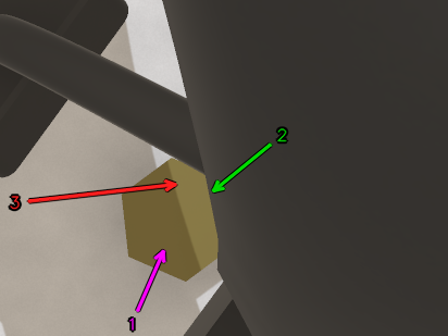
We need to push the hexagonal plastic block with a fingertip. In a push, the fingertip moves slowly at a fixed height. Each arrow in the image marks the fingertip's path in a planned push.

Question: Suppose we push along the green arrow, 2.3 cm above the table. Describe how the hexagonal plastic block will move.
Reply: It slides along with almost no turn.
